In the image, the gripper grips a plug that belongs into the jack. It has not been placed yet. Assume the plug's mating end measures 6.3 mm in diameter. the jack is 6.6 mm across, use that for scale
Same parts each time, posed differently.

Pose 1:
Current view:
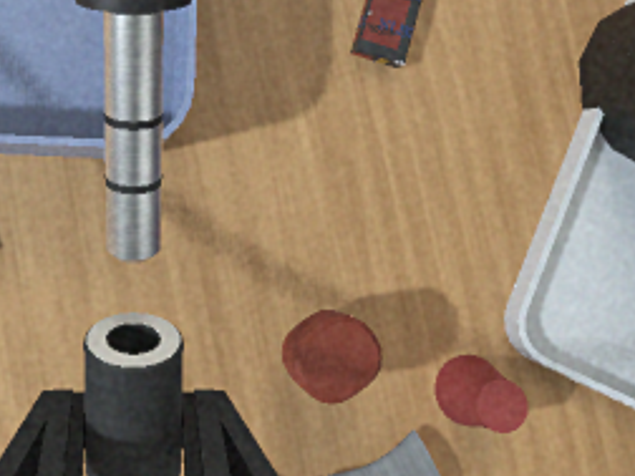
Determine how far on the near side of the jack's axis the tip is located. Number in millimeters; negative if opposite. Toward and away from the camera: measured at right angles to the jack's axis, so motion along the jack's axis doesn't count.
0.0
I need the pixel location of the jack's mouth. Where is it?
(133, 338)
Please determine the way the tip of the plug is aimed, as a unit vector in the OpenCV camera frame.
[0.00, 0.95, 0.31]

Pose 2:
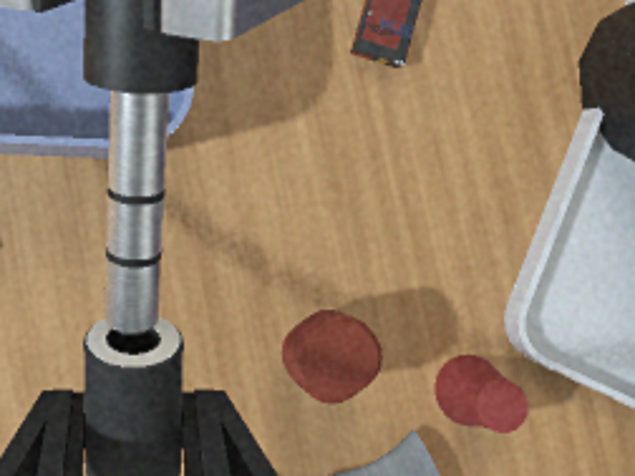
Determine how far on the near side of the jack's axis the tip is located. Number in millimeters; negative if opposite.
+1.7
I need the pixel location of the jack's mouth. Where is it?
(133, 338)
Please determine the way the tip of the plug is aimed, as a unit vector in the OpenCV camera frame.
[-0.03, 0.96, 0.28]

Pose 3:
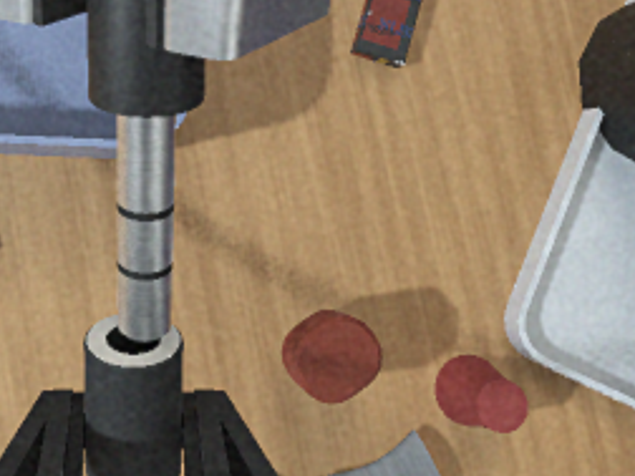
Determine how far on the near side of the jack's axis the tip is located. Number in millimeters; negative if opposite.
+1.0
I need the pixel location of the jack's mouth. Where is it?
(133, 338)
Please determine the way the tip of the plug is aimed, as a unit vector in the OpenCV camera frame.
[0.00, 0.93, 0.37]

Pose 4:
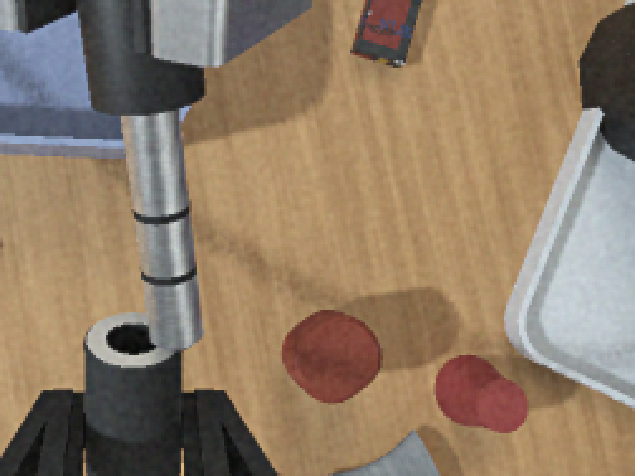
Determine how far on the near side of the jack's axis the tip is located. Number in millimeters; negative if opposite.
+2.8
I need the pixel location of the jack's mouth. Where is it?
(133, 338)
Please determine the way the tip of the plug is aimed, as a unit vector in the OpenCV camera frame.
[0.12, 0.95, 0.30]

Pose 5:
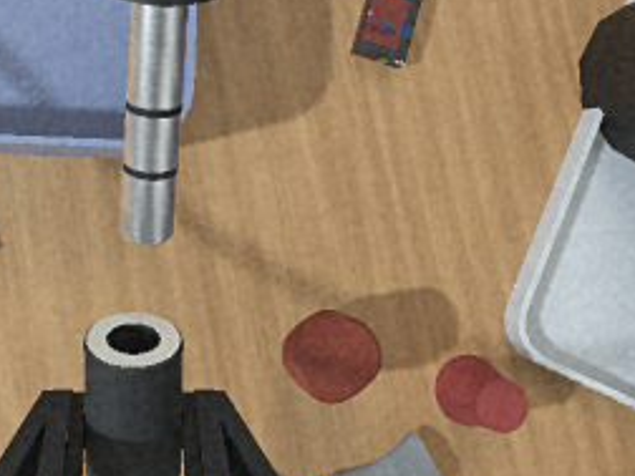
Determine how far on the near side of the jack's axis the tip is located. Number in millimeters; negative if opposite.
-2.9
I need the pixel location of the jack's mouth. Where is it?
(133, 338)
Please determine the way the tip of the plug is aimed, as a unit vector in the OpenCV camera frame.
[-0.05, 0.94, 0.34]
